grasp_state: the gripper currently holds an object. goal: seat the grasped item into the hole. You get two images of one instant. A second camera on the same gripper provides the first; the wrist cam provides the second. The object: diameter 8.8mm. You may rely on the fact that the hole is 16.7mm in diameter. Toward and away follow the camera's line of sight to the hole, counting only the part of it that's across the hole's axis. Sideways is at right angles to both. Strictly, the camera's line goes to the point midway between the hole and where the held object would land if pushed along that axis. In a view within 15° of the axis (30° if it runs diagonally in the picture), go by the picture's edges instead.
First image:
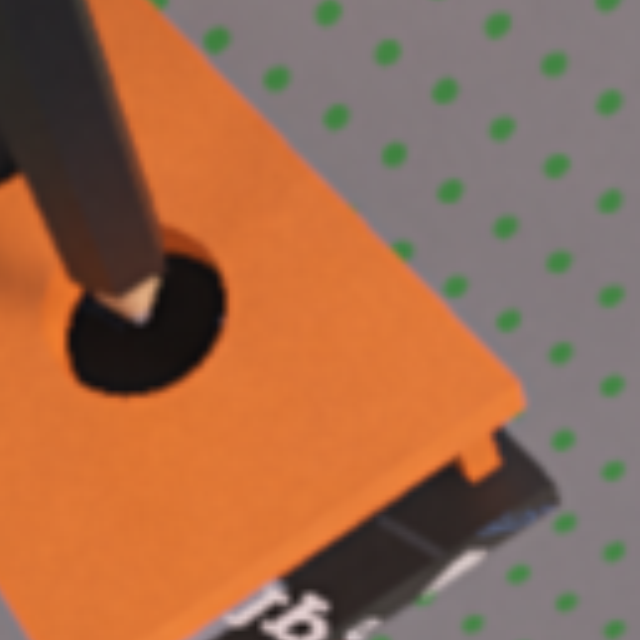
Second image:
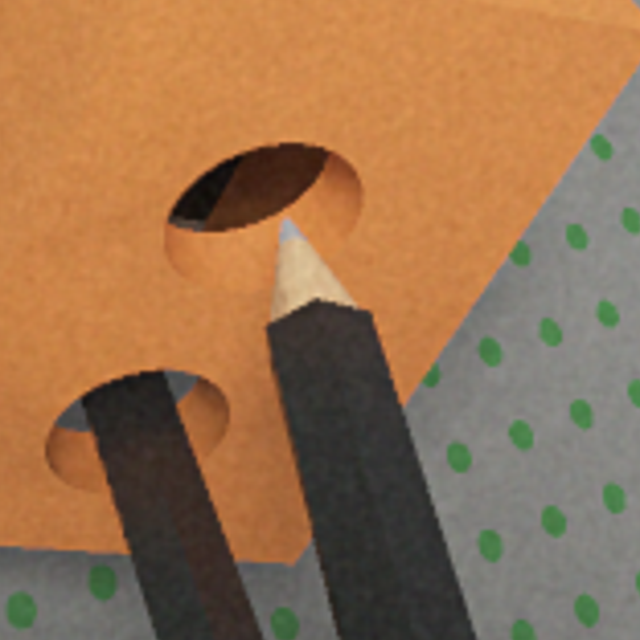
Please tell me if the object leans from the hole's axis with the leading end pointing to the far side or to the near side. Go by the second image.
far side
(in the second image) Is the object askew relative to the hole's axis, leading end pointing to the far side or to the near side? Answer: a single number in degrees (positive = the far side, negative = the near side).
+4
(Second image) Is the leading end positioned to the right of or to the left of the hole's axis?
right
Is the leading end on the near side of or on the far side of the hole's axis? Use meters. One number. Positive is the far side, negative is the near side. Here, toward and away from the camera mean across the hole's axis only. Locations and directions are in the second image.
-0.0017
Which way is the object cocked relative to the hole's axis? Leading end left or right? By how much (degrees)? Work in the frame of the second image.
8 deg right
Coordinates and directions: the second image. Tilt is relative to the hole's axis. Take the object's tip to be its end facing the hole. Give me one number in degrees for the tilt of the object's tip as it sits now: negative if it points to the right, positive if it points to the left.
-8°
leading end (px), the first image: (139, 317)
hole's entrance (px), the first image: (132, 308)
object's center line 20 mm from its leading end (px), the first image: (94, 200)
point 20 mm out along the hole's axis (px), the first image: (61, 223)
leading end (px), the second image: (286, 222)
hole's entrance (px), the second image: (263, 219)
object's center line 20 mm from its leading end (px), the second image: (348, 437)
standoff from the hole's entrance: 0.0026 m
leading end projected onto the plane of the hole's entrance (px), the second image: (275, 199)
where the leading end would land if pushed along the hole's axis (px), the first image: (147, 326)
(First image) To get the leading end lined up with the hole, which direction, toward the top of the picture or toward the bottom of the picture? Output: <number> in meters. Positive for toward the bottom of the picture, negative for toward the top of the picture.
-0.0020
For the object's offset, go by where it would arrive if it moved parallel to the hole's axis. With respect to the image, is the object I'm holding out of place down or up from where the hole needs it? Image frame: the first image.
down
